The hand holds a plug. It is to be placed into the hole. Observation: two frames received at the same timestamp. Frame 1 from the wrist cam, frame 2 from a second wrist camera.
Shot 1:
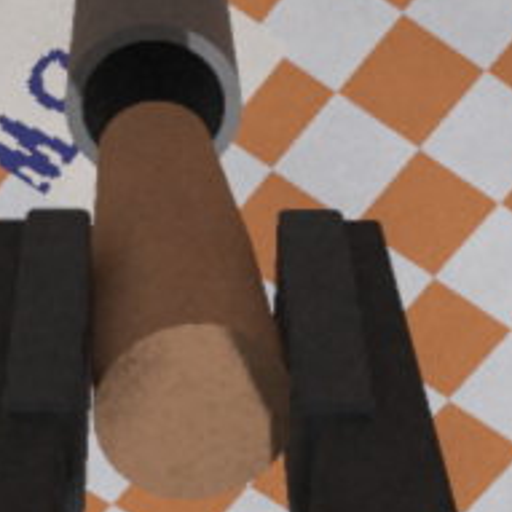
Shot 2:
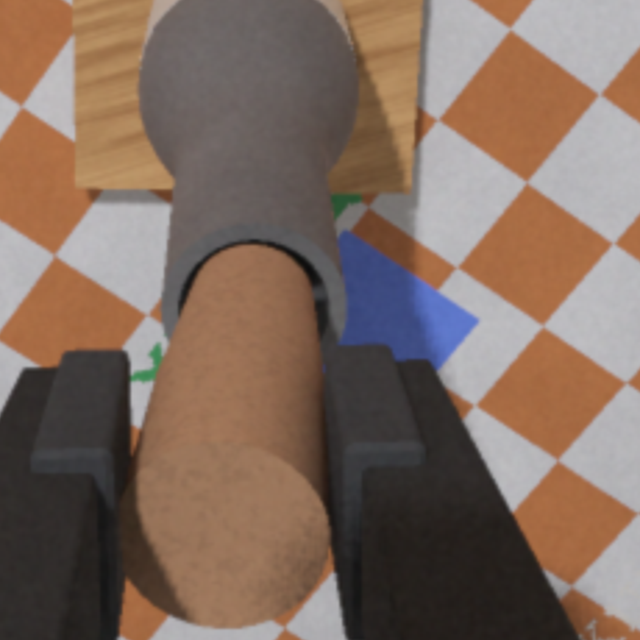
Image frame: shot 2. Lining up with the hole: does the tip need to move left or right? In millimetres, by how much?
right, 0.1 mm

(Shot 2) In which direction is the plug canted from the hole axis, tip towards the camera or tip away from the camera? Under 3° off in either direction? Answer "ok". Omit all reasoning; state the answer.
ok

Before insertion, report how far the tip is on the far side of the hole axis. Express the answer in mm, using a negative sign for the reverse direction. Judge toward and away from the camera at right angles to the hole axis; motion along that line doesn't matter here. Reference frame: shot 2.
-3.0

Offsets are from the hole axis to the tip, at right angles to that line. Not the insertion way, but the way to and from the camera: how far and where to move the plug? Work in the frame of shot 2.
3.0 mm farther from the camera

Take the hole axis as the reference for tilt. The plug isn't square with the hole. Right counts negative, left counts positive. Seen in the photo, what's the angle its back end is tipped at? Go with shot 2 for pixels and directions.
4°

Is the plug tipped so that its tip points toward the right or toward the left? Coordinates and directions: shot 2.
Its tip points toward the right.
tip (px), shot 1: (155, 153)
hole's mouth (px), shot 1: (153, 106)
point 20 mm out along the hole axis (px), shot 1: (155, 207)
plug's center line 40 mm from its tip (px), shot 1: (194, 411)
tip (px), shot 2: (252, 301)
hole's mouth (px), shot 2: (253, 309)
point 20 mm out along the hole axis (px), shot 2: (256, 407)
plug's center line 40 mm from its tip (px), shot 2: (221, 536)
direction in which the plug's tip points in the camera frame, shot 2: [0.05, -0.34, 0.94]
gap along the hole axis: 4.5 mm
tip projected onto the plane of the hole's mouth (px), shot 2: (251, 281)
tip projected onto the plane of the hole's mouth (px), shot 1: (154, 132)
